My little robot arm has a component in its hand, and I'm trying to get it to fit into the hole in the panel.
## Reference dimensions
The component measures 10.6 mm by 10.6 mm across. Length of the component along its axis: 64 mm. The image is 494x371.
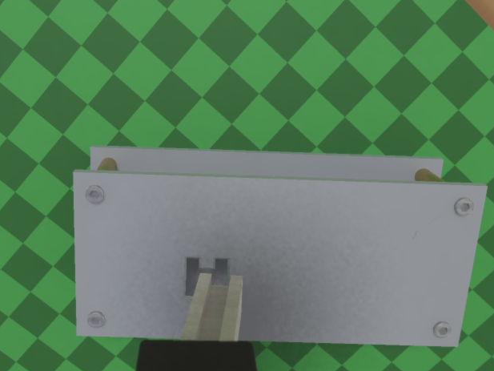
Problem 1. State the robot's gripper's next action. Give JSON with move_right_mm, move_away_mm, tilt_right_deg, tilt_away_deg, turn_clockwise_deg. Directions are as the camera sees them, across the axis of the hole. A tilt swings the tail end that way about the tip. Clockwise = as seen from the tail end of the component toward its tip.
{"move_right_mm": -3.3, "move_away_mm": 1.1, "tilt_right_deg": 8, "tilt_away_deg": 1, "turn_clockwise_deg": 1}
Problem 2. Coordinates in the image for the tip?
(220,294)
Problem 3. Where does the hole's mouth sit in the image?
(206,278)
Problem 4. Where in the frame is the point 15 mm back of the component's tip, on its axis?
(215,321)
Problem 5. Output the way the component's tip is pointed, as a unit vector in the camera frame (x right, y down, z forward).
[0.12, -0.30, 0.94]
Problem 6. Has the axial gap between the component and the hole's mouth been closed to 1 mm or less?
no
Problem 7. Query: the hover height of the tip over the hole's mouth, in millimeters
13
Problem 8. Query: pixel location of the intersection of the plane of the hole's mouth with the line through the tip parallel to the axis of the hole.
(218,273)
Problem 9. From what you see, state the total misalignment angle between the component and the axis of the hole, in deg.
8
